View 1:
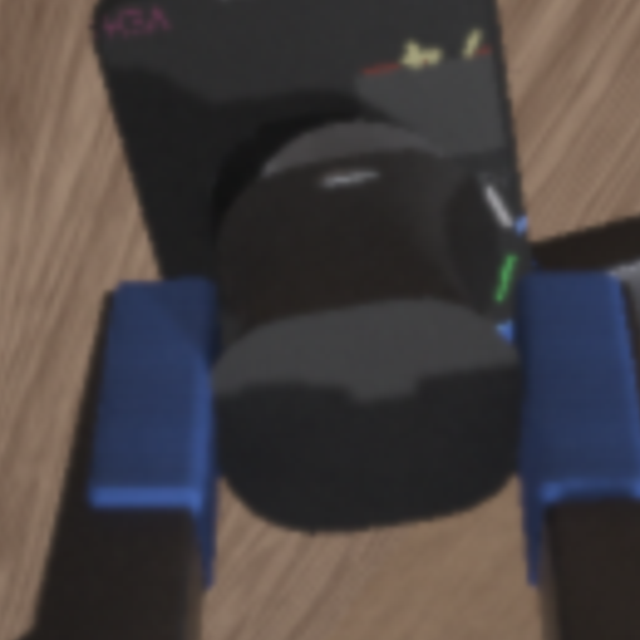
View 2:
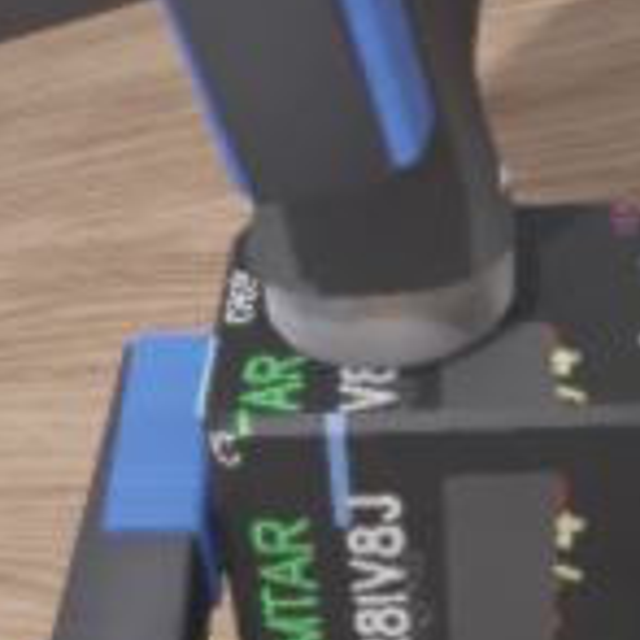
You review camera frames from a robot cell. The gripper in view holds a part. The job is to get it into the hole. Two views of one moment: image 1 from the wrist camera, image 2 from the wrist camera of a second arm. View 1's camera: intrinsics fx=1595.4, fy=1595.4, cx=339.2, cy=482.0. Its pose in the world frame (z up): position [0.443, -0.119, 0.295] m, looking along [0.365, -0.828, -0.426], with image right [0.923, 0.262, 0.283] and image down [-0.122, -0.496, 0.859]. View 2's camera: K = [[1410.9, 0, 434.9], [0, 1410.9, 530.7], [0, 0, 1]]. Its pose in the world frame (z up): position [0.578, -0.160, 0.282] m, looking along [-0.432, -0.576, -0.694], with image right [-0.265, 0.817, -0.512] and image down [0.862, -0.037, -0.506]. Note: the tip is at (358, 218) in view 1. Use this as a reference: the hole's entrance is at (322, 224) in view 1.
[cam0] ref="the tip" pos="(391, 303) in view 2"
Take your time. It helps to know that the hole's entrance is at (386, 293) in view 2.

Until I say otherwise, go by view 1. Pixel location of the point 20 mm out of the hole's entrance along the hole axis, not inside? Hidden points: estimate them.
(318, 326)

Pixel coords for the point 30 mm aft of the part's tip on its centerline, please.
(367, 394)

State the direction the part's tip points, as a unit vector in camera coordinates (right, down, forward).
[-0.01, -0.62, 0.78]

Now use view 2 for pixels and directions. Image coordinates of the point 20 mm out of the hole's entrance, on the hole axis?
(373, 85)

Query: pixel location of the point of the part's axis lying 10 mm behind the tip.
(379, 203)

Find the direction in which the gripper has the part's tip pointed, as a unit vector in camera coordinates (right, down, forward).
[0.08, 0.75, 0.65]

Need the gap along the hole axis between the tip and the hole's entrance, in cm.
0.12 cm

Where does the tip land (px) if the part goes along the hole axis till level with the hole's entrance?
(391, 314)

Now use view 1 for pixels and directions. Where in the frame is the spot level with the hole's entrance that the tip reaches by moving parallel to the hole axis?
(358, 213)

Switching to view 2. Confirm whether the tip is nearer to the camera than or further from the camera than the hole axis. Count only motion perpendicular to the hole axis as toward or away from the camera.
nearer

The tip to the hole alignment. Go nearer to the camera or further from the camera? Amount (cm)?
further, 0.39 cm
